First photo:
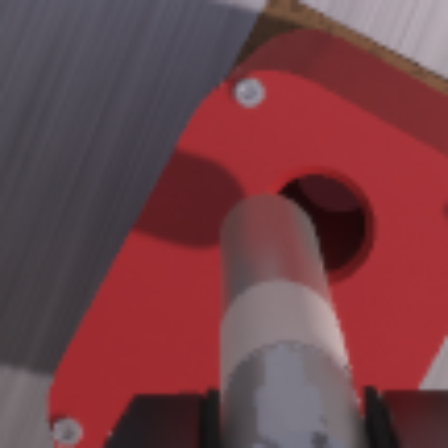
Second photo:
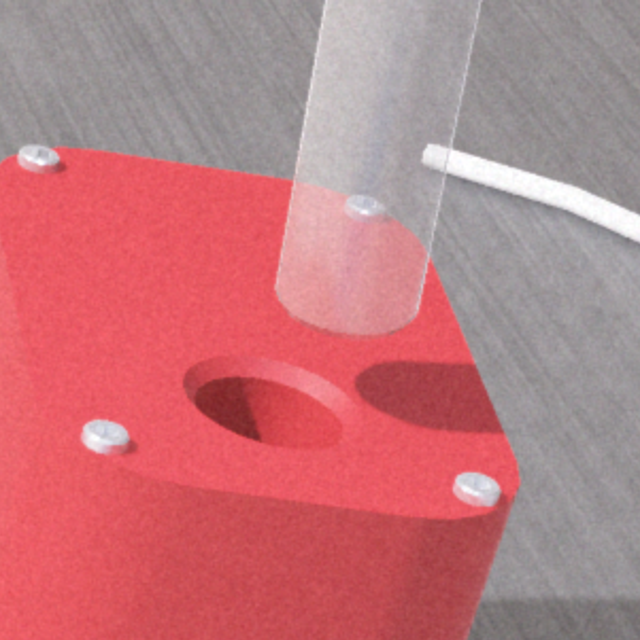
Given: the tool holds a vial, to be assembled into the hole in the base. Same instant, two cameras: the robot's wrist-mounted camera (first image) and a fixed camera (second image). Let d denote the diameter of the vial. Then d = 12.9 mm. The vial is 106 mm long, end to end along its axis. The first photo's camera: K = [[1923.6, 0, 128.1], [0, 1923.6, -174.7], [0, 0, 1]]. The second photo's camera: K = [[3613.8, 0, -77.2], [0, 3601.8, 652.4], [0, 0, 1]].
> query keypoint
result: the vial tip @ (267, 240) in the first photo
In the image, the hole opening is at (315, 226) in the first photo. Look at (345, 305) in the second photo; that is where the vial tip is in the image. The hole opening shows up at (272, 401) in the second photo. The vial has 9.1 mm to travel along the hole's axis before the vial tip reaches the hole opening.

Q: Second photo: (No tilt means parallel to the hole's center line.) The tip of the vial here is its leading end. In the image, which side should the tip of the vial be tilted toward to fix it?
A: Left
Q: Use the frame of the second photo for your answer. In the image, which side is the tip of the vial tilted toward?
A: Right
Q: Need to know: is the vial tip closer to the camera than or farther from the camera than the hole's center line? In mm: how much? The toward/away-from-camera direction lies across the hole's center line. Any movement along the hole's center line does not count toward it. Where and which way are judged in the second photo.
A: Farther, 4.3 mm
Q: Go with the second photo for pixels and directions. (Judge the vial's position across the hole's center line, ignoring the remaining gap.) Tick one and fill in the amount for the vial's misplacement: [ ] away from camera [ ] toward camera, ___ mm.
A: Away from camera, 4.3 mm
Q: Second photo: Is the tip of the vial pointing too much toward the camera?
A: No
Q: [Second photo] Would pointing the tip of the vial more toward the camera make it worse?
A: No
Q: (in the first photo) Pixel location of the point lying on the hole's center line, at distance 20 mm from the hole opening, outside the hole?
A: (302, 256)
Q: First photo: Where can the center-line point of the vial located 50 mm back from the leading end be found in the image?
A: (279, 334)
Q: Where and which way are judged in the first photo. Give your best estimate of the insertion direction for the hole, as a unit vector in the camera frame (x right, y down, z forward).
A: [0.18, 0.01, 0.98]
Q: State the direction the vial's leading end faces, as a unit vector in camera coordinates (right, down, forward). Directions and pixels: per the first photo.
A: [0.05, 0.01, 1.00]
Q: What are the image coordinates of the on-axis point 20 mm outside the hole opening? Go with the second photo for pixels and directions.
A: (330, 205)
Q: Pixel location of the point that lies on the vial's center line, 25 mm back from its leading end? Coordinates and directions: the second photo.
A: (392, 56)
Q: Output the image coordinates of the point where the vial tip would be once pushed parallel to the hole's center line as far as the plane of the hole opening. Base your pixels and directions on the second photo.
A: (318, 393)
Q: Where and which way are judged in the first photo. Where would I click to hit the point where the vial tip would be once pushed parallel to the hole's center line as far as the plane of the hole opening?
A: (274, 227)
